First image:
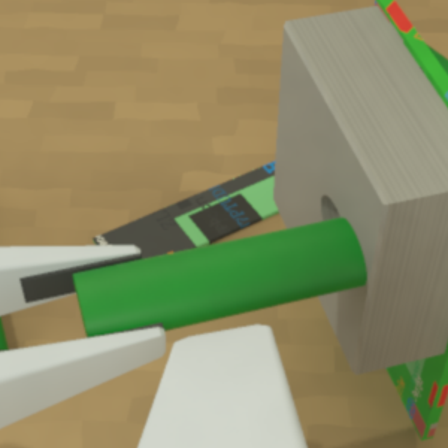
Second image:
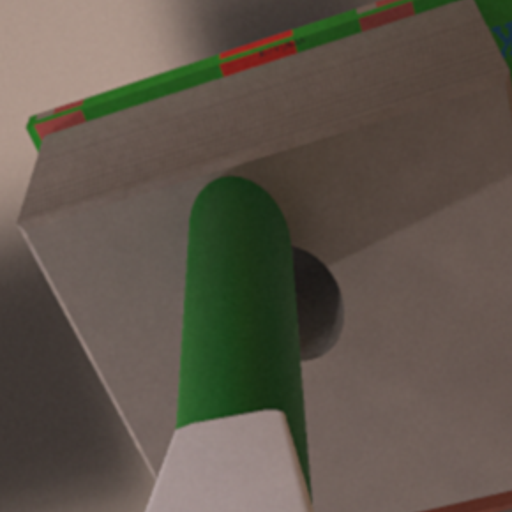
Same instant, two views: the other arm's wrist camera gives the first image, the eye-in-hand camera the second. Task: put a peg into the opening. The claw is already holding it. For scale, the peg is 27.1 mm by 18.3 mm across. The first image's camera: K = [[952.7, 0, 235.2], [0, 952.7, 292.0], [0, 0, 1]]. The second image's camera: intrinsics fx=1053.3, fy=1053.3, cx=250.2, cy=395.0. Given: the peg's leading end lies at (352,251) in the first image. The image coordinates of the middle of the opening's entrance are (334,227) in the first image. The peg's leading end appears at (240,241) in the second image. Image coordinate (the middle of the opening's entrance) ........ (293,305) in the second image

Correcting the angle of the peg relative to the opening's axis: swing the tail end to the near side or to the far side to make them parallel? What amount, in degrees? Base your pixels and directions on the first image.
0°
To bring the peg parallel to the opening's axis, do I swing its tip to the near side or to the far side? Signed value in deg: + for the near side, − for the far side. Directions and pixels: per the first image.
0
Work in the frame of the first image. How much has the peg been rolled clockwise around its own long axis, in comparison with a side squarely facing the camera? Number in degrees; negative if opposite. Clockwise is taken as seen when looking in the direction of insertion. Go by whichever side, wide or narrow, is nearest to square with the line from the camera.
-34
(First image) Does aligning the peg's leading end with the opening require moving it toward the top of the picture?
Yes
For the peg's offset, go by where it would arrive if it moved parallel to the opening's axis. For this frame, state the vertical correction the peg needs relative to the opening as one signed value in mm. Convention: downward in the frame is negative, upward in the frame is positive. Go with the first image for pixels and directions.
+9.5 mm
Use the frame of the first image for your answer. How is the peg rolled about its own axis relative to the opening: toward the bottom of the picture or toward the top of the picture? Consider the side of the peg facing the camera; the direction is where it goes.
Down
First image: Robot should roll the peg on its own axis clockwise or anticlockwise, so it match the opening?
anticlockwise
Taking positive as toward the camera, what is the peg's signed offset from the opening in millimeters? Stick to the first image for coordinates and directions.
+14.7 mm
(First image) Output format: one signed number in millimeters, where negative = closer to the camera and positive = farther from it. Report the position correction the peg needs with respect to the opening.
14.7
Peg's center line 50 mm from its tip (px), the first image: (211,282)
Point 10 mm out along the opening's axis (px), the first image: (307,232)
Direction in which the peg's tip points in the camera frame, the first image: [0.96, -0.21, 0.19]
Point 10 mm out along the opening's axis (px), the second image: (296,336)
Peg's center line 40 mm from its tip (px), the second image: (241,377)
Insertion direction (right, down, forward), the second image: [-0.01, -0.63, 0.77]
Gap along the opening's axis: 0.1 mm
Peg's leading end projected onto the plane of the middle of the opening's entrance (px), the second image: (240,241)
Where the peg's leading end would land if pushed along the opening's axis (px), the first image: (352,251)
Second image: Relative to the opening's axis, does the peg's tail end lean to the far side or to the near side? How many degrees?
0°
